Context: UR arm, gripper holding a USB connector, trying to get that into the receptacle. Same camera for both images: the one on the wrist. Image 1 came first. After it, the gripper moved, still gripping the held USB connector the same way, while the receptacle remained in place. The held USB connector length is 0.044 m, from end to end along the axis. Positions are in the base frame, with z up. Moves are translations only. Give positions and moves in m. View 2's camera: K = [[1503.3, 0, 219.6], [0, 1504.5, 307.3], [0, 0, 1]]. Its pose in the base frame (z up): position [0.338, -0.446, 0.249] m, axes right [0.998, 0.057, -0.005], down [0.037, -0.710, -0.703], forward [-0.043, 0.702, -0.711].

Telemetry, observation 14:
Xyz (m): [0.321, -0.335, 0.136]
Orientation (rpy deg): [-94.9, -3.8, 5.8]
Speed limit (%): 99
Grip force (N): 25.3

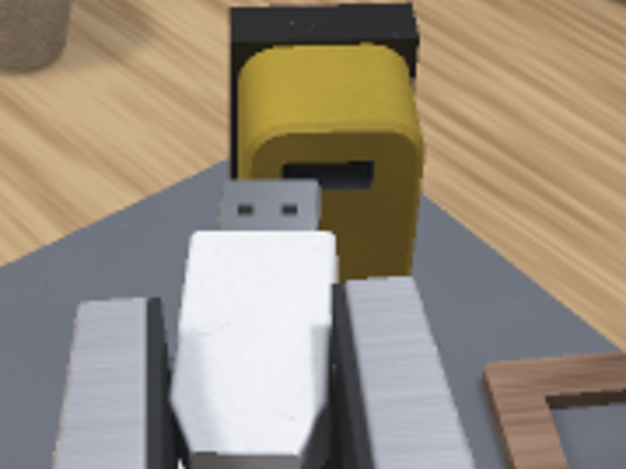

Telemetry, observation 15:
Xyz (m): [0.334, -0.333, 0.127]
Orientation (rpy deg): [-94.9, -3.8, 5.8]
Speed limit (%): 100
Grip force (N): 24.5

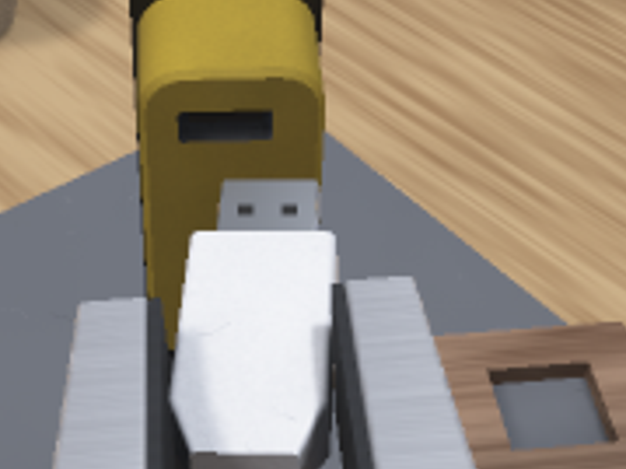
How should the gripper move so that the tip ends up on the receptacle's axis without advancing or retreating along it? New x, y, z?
[0.329, -0.333, 0.127]
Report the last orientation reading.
[-94.9, -3.8, 5.8]
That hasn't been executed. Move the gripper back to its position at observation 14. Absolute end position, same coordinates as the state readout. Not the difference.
[0.321, -0.335, 0.136]
